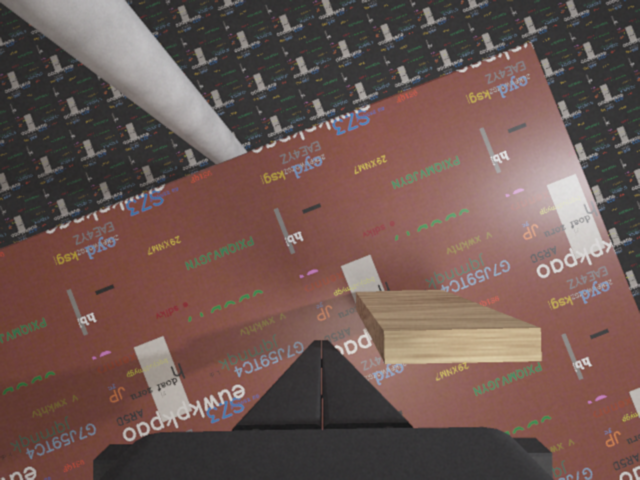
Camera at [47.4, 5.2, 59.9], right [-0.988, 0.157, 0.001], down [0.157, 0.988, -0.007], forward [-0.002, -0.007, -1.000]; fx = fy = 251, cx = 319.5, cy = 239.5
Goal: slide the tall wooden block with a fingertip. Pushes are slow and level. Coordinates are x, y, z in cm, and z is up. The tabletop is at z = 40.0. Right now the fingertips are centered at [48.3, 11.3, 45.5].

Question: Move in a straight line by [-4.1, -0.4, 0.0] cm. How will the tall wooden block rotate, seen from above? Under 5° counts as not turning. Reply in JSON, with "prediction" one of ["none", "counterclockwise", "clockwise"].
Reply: {"prediction": "none"}

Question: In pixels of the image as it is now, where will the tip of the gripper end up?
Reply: [390, 333]

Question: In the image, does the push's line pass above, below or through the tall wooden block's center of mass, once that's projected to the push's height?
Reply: Through it

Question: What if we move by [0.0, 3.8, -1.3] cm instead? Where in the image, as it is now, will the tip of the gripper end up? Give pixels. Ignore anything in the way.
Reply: [330, 402]

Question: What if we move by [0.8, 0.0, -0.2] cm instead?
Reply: [307, 351]
